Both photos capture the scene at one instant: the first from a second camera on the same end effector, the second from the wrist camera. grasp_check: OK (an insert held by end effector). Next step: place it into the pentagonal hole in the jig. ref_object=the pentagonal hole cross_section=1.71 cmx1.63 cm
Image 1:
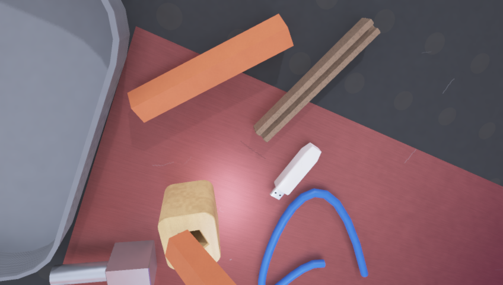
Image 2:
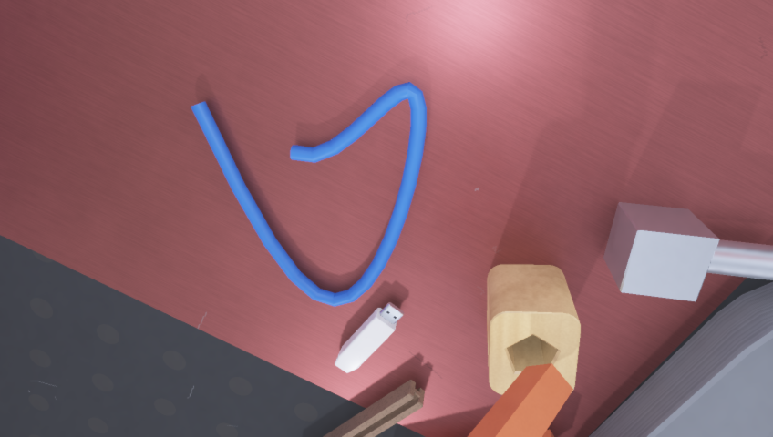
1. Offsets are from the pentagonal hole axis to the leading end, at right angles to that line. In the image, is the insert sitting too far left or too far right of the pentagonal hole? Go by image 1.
Left
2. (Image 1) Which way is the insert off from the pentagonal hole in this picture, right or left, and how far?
Left, 6.0 mm
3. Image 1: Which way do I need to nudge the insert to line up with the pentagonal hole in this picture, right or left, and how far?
Right, 6.0 mm
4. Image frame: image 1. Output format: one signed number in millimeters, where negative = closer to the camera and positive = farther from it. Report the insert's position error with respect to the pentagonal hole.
-4.7
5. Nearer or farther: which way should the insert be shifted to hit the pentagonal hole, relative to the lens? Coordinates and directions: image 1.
Farther
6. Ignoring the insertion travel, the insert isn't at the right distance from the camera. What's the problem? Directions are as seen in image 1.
It's too close to the camera.
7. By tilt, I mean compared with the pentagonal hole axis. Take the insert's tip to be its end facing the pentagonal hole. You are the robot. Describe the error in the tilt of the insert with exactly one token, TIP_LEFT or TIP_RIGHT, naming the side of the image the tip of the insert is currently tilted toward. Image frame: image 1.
TIP_LEFT
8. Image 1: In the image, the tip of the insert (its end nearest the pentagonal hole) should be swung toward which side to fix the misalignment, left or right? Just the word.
right
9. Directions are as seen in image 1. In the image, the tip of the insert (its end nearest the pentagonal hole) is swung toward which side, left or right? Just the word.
left
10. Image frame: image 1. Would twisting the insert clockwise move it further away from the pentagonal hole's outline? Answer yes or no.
Yes
